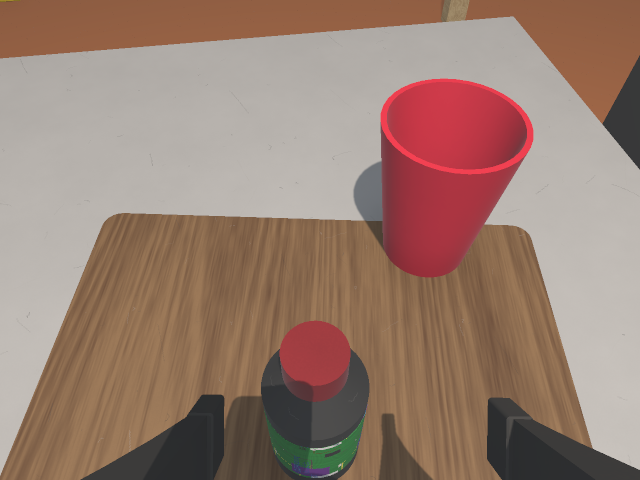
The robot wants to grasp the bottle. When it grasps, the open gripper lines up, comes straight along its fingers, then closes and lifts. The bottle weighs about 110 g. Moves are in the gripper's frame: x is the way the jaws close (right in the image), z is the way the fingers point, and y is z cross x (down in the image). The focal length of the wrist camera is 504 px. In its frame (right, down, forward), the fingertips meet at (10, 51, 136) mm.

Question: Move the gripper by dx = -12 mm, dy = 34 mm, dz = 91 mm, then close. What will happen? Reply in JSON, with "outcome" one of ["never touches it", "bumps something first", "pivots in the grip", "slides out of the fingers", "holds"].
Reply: {"outcome": "holds"}

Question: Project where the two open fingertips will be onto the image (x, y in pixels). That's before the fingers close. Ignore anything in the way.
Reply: (236, 422) and (393, 424)

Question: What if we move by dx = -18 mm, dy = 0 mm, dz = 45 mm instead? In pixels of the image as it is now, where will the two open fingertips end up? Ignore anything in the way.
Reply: (197, 377) and (394, 379)

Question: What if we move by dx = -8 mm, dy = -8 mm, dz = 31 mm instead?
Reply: (218, 364) and (432, 367)
